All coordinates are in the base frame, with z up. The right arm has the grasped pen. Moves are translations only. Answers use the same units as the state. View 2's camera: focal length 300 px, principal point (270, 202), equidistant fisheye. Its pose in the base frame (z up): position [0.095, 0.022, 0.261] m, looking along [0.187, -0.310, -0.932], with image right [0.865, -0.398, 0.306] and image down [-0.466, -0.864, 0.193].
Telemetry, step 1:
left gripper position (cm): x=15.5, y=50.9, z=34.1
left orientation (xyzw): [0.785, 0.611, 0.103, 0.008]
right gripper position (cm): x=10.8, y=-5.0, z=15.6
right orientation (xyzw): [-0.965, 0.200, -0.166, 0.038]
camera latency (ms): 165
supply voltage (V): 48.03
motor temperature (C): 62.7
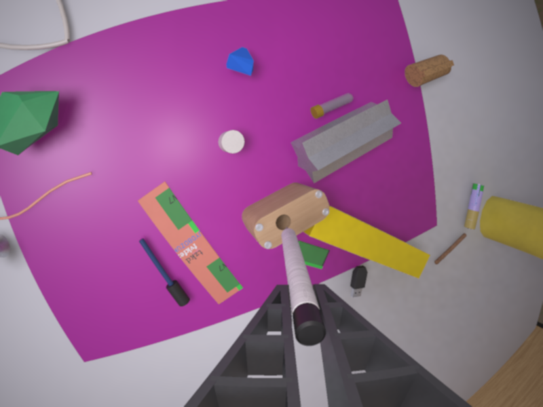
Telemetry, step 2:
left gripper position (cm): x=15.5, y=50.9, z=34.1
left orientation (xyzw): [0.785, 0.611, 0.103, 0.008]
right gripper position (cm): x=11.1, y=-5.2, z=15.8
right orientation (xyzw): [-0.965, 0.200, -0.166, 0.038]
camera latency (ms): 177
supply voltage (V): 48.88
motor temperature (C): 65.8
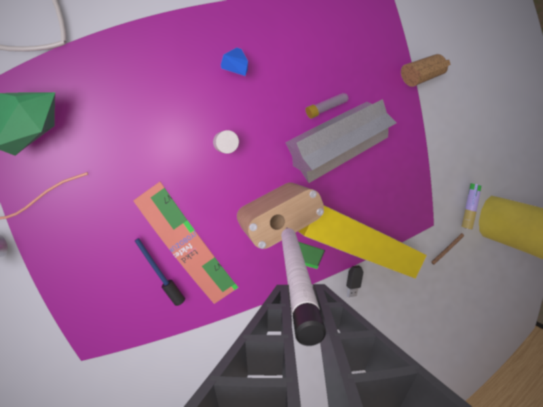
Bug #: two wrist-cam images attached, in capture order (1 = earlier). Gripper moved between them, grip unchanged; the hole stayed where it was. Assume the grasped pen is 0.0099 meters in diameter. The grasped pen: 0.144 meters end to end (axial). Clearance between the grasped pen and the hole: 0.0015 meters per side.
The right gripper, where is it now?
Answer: x=11.1, y=-5.2, z=15.8
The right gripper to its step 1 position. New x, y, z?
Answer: x=10.8, y=-5.0, z=15.6
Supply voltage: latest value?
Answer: 48.88 V
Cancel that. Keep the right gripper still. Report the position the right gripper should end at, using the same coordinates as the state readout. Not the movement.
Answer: x=11.1, y=-5.2, z=15.8
